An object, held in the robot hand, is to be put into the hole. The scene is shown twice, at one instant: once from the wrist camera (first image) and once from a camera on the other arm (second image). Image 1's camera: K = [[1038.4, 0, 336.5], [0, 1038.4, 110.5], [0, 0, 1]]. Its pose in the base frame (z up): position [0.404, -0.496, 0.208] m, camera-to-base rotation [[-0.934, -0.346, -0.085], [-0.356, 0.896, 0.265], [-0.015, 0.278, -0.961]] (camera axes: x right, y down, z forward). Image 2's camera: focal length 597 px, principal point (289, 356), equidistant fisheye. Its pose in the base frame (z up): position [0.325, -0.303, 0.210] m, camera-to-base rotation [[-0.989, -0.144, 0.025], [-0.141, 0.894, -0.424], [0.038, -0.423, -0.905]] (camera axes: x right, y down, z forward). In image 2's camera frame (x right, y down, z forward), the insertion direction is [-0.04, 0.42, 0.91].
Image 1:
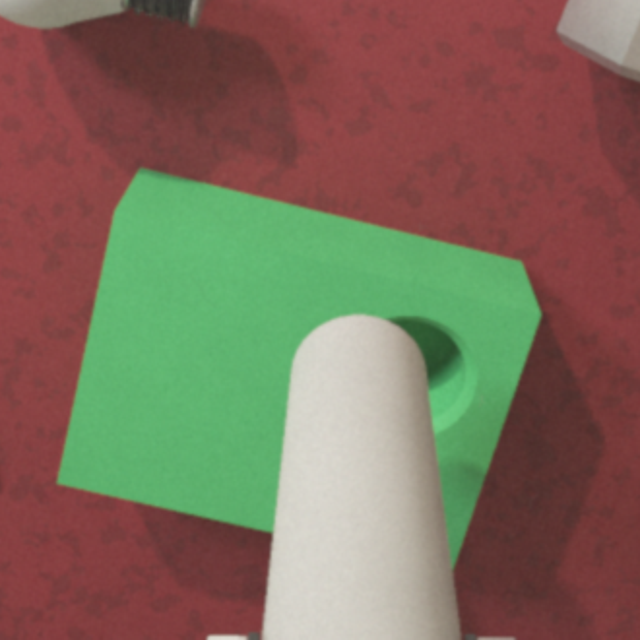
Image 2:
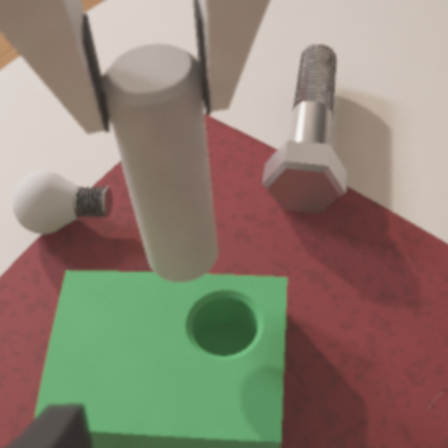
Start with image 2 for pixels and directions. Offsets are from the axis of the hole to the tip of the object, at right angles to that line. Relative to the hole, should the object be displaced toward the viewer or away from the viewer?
Toward the viewer

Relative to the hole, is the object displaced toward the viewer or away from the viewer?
Away from the viewer

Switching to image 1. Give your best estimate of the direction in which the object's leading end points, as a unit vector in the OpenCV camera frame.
[0.02, -0.28, 0.96]

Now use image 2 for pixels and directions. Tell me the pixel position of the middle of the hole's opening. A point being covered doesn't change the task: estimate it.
(224, 323)

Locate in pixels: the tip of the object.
(183, 256)

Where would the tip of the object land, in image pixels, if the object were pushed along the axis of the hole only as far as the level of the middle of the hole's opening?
(190, 292)

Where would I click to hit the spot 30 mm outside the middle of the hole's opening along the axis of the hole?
(218, 277)

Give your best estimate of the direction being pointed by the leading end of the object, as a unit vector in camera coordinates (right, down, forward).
[-0.04, 0.42, 0.91]

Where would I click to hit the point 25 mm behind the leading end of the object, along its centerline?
(174, 208)

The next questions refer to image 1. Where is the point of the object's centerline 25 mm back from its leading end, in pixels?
(359, 456)

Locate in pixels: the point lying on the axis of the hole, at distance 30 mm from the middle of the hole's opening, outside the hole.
(416, 470)

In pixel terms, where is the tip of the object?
(358, 370)

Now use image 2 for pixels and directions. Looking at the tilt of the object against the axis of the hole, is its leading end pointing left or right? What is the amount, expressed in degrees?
0 deg

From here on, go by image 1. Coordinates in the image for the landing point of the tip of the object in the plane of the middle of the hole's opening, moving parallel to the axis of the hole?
(358, 309)

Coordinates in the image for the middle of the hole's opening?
(407, 378)

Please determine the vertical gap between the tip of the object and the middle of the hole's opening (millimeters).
23.1 mm

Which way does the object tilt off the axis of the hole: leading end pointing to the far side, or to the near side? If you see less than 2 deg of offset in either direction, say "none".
none
